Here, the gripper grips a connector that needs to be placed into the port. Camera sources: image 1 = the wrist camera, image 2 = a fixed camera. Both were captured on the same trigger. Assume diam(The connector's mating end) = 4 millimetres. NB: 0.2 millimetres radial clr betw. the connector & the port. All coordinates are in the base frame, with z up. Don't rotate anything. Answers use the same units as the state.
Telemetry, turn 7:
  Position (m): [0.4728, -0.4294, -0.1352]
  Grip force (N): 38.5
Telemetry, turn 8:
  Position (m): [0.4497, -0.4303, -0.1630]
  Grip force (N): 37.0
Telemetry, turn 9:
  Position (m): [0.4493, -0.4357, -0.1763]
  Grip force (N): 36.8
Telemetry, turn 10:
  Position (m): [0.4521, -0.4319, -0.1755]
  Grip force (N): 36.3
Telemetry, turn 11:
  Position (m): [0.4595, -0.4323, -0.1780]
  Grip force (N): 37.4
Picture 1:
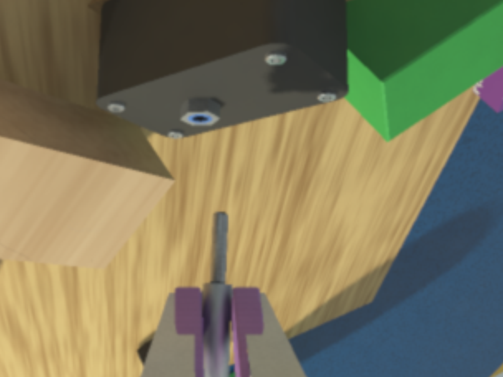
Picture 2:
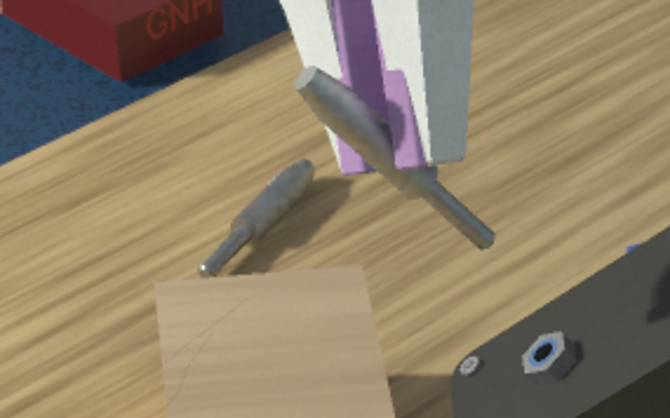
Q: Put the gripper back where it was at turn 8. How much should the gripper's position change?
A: [-0.0098, 0.0020, 0.0150]
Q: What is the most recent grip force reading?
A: 37.4 N
